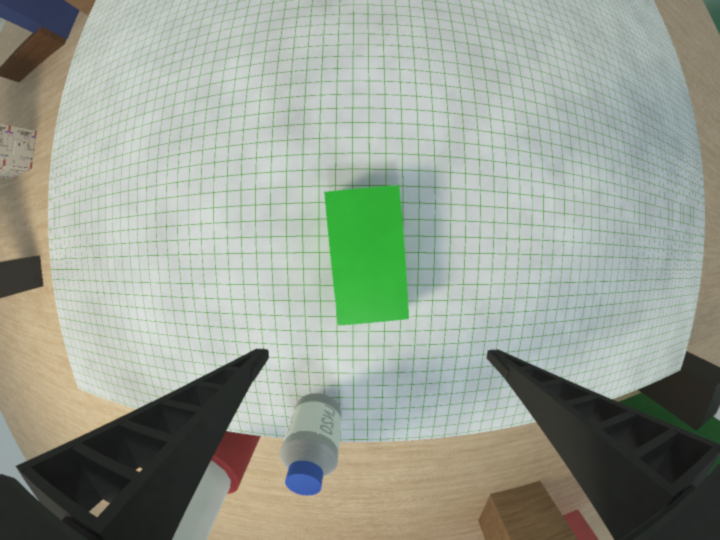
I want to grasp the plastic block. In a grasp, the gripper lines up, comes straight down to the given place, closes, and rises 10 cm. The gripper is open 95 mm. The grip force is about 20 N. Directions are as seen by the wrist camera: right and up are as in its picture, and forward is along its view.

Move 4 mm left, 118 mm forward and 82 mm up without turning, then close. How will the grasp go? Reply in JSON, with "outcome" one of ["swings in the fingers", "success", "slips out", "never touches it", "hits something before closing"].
{"outcome": "success"}
